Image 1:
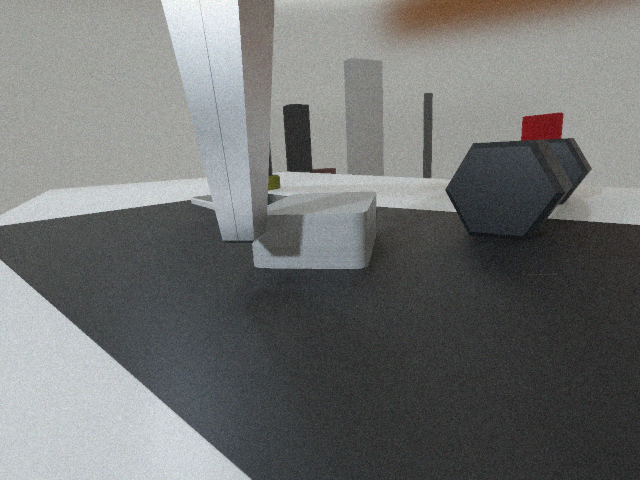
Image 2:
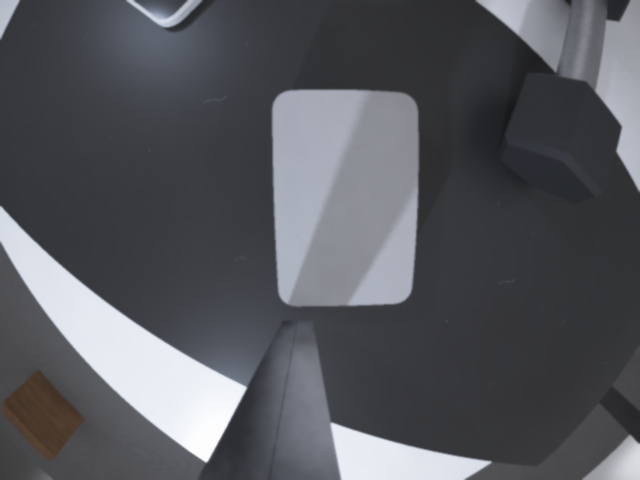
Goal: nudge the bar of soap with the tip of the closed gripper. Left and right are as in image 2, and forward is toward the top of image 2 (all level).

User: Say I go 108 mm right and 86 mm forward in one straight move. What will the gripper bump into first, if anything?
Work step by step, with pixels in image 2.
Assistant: Path of the gripper's tip: (298, 332) to (524, 156)
Height above the table: 18 mm to 18 mm
After 16 mm, a finger hits the bar of soap at (343, 304).
Answer: The bar of soap
